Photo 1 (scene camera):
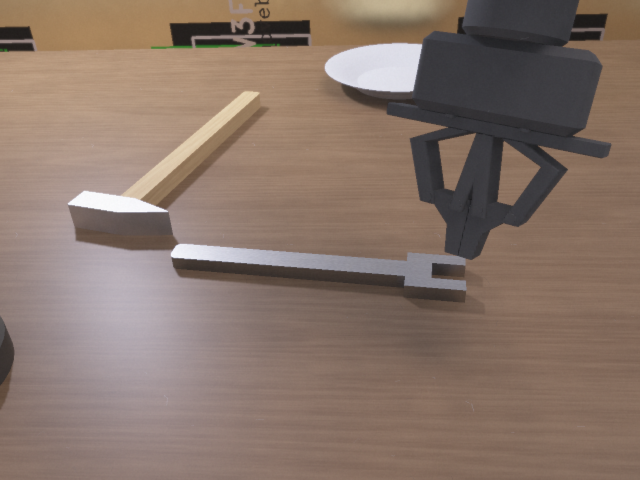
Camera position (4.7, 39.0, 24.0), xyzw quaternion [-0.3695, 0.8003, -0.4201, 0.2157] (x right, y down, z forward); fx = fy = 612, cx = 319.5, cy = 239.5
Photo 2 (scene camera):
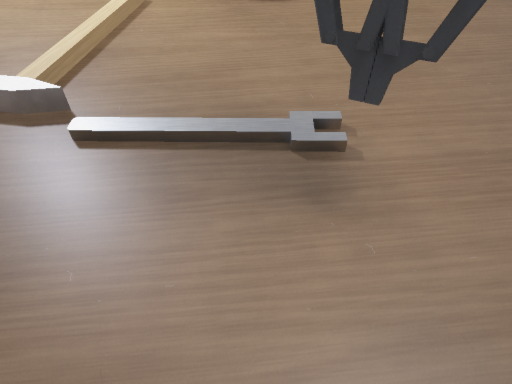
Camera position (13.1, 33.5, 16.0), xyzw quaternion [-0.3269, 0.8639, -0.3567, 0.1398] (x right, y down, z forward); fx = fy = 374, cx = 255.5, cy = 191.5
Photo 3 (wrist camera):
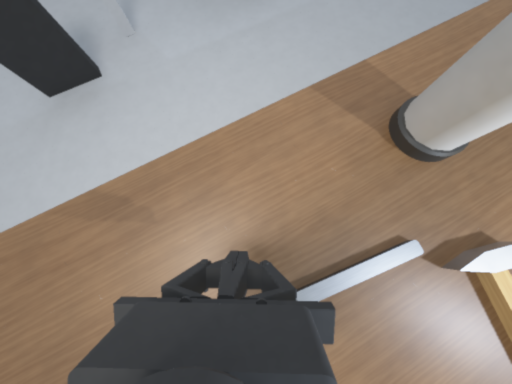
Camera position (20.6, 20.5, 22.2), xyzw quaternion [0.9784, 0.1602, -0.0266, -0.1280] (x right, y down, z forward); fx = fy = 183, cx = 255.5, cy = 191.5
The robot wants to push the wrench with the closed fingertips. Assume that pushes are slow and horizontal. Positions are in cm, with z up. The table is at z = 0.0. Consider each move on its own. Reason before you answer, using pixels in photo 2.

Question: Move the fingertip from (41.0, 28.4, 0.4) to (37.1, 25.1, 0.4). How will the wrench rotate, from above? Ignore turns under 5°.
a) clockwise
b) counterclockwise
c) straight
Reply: Center of mass: (219, 129)
Path: (14, 127) to (84, 128)
Looking along the push, its line passes 0.1 cm left of the center of mass.
That leaves almost no lever to turn it.
Answer: c

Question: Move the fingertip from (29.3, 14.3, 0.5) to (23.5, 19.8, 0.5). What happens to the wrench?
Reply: Center of mass: (219, 129)
Path: (266, 104) to (280, 173)
Looking along the push, its line passes 3.7 cm left of the center of mass.
Pushing on the left turns it clockwise.
Answer: It slides, and turns clockwise by about 30° (seen from above).

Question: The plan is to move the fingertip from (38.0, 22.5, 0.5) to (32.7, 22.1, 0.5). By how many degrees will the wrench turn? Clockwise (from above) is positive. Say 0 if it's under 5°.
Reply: Center of mass: (219, 129)
Path: (109, 107) to (157, 132)
Looking along the push, its line passes 2.8 cm right of the center of mass.
Pushing on the right turns it counterclockwise.
Answer: -12
